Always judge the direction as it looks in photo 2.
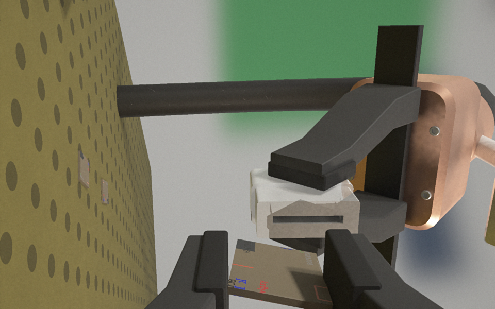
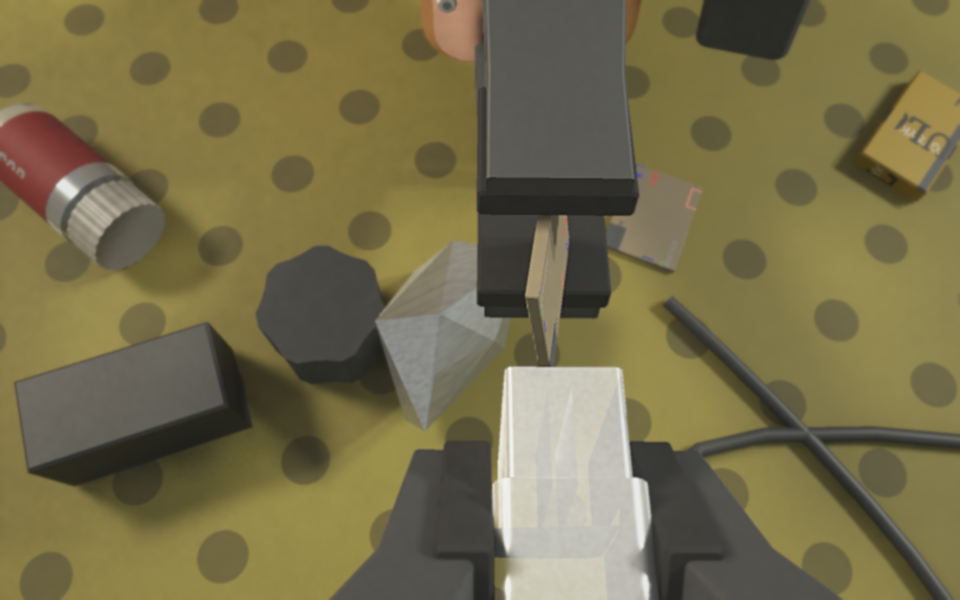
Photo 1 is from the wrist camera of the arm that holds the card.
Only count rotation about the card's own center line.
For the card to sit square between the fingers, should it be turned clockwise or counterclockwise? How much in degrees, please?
10 degrees clockwise
